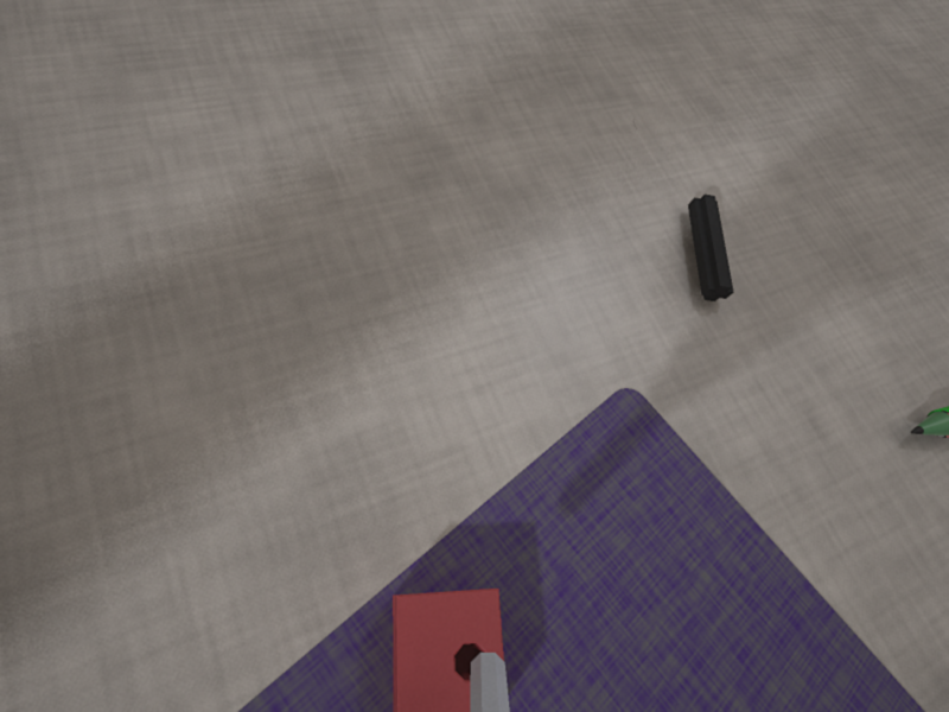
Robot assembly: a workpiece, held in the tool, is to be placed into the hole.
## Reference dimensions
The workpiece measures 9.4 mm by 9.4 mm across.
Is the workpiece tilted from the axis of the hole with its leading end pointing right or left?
Right
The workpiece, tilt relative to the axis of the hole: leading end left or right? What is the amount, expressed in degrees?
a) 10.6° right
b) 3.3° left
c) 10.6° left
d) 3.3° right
a
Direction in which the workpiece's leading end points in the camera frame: [0.00, 0.00, 1.00]
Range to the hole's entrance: 19.8 cm
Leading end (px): (487, 669)
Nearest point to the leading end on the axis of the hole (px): (487, 671)
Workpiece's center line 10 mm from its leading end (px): (488, 691)
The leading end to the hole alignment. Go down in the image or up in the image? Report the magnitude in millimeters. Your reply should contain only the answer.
0.4 mm down
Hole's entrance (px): (470, 661)
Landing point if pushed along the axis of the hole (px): (470, 660)
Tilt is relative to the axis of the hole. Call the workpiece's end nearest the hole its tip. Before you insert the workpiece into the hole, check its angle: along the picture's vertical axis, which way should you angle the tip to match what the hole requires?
Down
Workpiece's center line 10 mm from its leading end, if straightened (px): (496, 674)
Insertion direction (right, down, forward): [-0.20, 0.39, 0.90]
